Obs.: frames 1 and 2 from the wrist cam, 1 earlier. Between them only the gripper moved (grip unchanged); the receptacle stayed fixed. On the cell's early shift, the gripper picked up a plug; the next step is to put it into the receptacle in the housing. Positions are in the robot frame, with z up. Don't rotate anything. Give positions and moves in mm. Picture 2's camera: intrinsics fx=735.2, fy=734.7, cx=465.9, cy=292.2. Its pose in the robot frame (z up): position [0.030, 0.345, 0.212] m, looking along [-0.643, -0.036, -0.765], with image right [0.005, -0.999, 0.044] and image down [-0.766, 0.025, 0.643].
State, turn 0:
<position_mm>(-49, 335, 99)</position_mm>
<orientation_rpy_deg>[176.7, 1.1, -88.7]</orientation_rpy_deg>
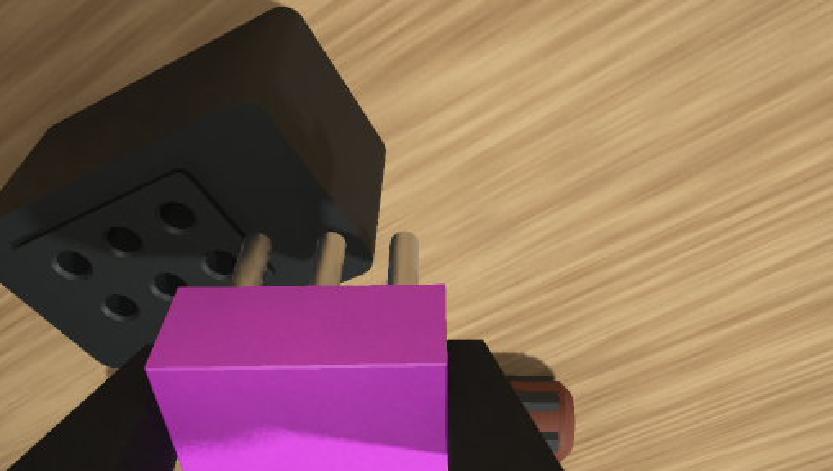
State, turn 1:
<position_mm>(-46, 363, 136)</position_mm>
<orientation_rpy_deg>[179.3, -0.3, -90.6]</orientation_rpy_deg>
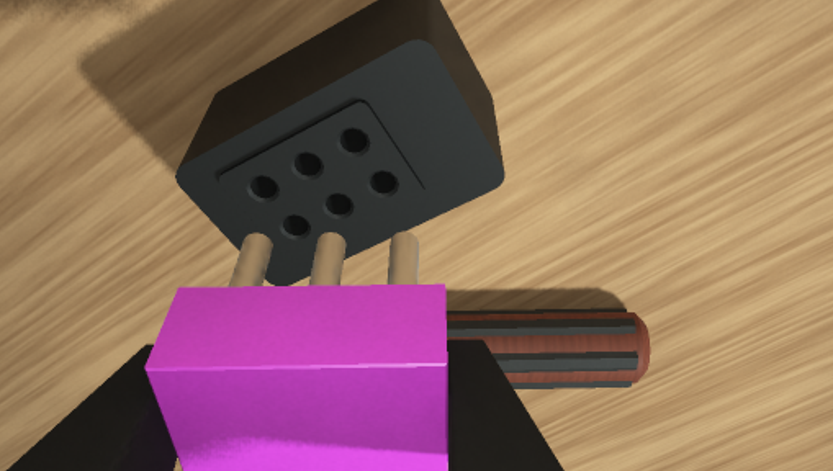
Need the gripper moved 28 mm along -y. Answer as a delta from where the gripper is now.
(0, -28, 0)

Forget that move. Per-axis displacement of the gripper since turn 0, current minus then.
(3, 28, 37)

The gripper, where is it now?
(-46, 363, 136)

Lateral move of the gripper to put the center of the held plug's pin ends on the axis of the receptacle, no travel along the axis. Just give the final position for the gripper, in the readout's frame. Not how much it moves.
(-56, 371, 136)
